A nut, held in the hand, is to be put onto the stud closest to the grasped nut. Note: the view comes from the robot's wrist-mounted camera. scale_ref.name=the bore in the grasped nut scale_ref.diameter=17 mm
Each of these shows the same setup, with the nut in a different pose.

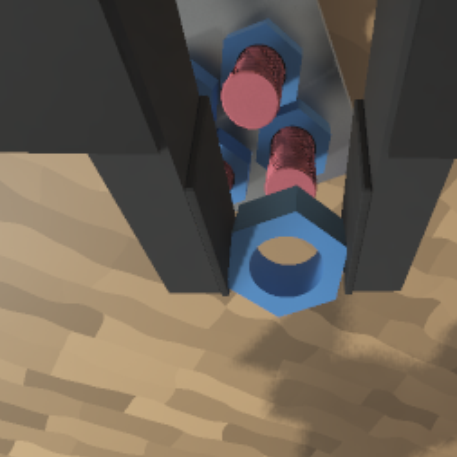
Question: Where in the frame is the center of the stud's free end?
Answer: (290, 191)
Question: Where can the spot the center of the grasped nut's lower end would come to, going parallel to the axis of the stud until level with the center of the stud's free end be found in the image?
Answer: (290, 191)

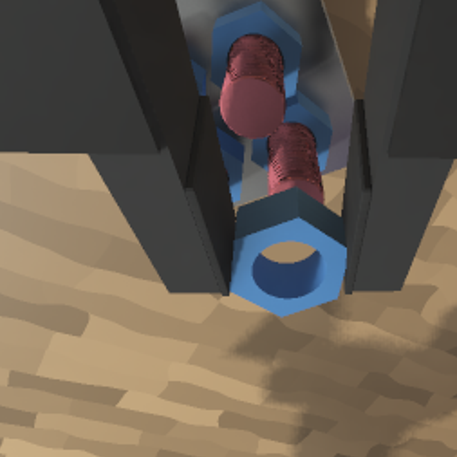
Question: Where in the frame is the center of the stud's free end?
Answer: (297, 203)
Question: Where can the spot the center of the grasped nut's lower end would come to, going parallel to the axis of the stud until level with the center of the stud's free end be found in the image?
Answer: (285, 204)

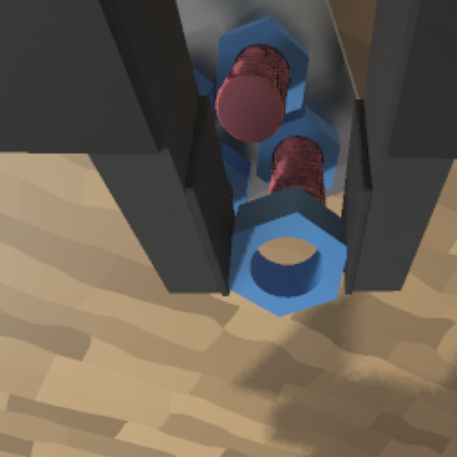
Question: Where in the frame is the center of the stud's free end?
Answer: (296, 213)
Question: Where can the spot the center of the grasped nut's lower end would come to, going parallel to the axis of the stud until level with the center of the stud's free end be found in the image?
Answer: (288, 224)

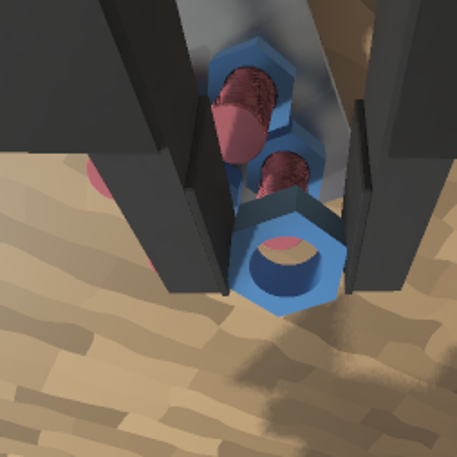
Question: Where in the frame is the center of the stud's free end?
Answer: (279, 228)
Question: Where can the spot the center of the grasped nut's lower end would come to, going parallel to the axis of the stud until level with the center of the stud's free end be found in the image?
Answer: (290, 213)

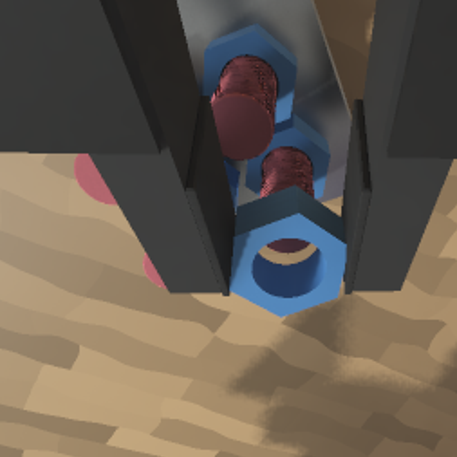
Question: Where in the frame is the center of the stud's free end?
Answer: (287, 229)
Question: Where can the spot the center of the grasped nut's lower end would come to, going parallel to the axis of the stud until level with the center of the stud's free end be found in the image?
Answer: (286, 230)

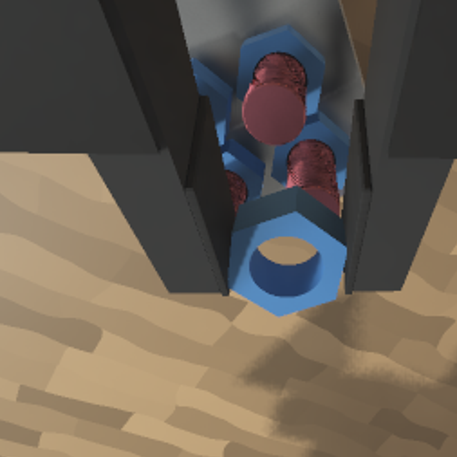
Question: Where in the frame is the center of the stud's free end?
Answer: (313, 213)
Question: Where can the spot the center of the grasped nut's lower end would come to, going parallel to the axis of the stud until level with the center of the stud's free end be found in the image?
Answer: (289, 212)

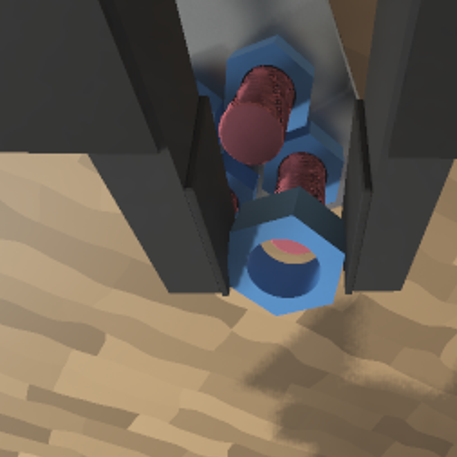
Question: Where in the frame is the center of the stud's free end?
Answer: (295, 231)
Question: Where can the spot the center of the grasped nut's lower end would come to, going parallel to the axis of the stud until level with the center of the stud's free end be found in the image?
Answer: (293, 220)

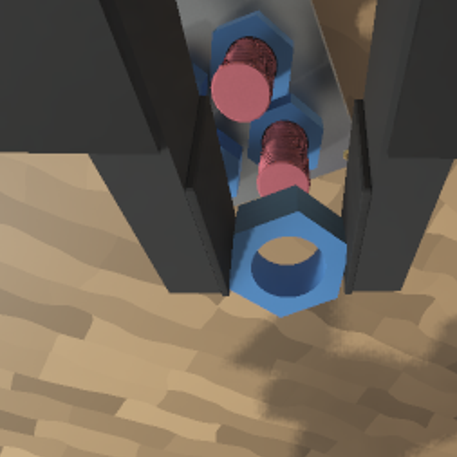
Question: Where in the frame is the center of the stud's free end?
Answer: (283, 186)
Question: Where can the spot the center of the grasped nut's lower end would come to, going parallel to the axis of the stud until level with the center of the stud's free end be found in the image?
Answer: (287, 194)
